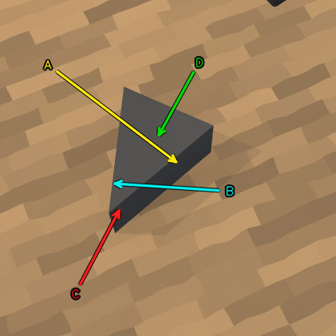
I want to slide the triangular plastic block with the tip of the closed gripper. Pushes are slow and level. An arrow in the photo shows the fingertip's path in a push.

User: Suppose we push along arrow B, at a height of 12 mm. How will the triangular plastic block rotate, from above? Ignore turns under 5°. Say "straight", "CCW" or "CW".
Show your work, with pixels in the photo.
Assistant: The push goes from (218, 190) to (115, 183).
In the photo, it goes mostly left.
The center of mass is at (150, 153).
The push's line passes below the center of mass.
Pushing left, below the center of mass, turns it clockwise.
Answer: CW
